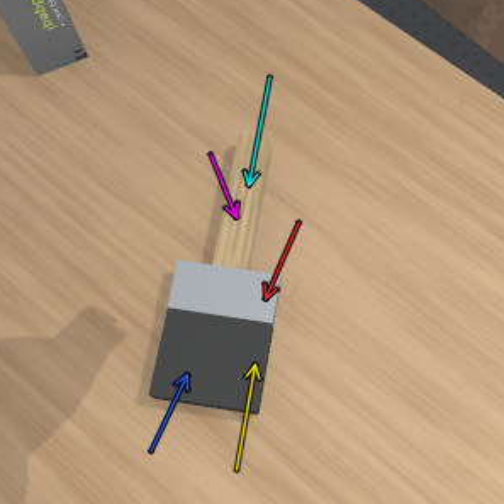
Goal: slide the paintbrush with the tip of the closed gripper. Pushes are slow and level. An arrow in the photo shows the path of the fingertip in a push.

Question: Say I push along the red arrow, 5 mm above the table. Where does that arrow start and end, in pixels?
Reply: From (298, 222) to (265, 298)

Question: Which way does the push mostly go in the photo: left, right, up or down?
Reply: down

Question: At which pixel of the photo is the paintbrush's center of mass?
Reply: (227, 289)

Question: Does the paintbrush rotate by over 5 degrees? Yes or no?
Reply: Yes
